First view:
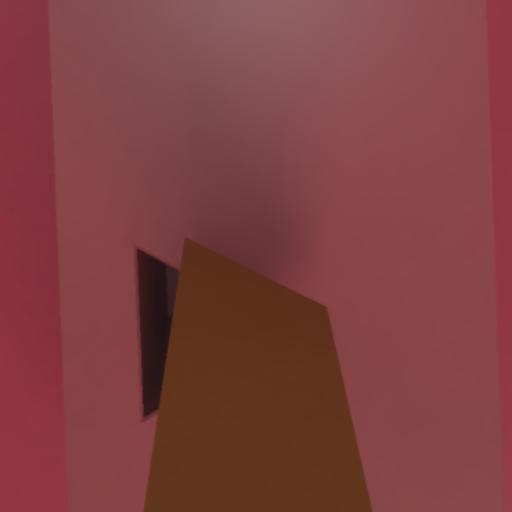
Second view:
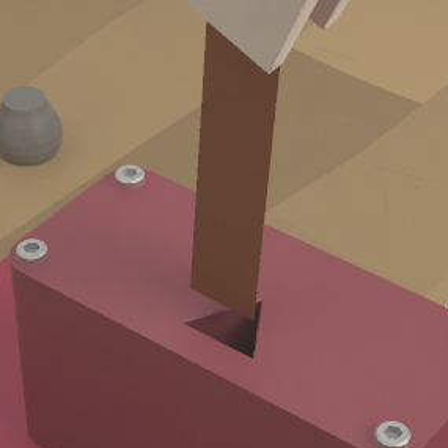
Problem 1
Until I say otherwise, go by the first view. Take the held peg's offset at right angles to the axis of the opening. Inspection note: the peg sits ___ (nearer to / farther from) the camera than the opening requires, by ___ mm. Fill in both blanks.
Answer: Nearer to, 3.8 mm

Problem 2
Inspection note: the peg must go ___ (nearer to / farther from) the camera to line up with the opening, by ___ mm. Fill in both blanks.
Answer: Farther from, 3.8 mm

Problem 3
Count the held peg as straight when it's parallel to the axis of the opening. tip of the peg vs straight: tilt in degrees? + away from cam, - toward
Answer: -2°

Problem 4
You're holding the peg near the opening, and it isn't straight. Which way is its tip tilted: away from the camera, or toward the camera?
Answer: toward

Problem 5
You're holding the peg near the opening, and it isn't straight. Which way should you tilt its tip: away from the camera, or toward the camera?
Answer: away

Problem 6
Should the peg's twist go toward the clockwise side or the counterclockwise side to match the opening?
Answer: clockwise

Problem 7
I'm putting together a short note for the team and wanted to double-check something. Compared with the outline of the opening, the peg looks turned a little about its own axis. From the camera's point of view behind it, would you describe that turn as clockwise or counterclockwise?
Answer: Counterclockwise

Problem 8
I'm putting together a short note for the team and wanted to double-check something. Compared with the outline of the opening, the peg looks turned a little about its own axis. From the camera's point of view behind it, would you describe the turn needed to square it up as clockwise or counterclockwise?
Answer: Clockwise

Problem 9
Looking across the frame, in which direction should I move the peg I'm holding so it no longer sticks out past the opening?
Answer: To the left.

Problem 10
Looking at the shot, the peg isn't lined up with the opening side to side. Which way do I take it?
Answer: Left
